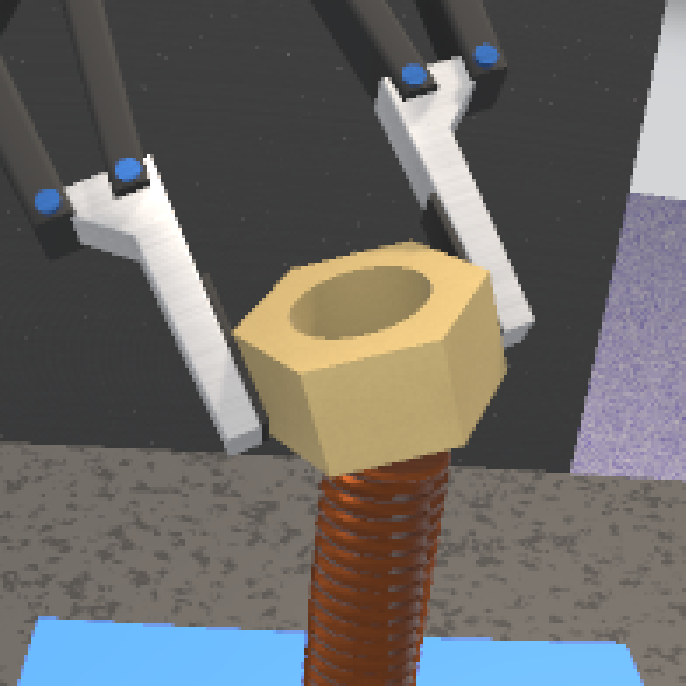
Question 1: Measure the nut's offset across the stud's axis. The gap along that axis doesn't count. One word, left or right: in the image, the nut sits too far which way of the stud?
left

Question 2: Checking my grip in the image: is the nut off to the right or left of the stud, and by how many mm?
Left, 1.6 mm

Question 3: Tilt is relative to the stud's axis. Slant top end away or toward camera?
away

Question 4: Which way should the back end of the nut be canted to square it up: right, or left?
It should be canted right.
